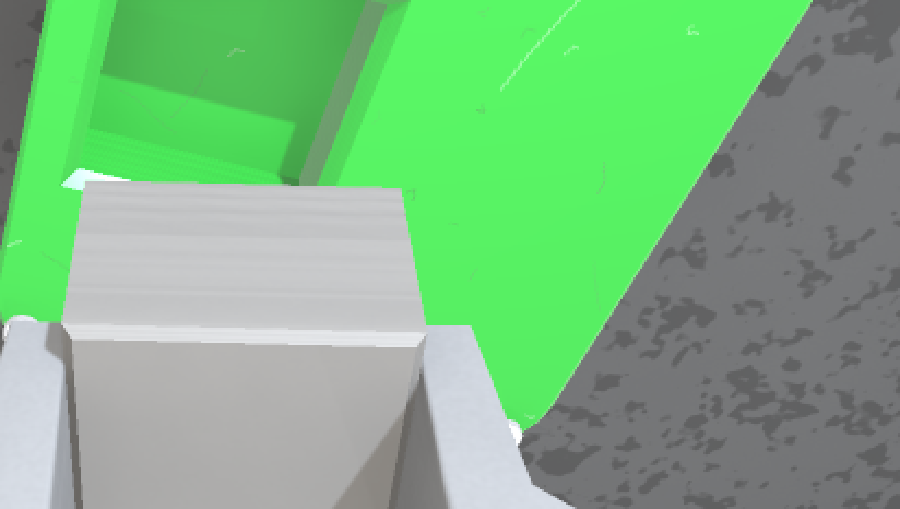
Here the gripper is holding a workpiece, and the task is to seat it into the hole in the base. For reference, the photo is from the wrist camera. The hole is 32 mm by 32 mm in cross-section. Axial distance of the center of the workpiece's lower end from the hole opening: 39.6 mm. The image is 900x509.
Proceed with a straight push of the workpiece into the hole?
Not yet. Twist the workpiece 14 degrees clockwise, as seen from its back end. Move the workpiece 0.8 mm left and 3.1 mm to the near side. Then guide it straight in.

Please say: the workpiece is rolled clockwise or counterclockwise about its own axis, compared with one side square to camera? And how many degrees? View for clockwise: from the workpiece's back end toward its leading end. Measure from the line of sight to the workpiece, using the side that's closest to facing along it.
Clockwise, 2 degrees

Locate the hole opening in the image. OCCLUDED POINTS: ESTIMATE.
[225, 98]

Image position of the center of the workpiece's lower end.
[236, 309]

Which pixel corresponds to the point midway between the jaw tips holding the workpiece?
[236, 414]

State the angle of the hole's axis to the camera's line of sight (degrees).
28 degrees

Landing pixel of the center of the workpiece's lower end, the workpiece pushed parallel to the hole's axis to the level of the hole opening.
[231, 120]

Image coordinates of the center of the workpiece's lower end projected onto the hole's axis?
[228, 285]

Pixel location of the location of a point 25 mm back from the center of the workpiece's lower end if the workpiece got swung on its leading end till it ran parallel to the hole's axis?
[240, 472]
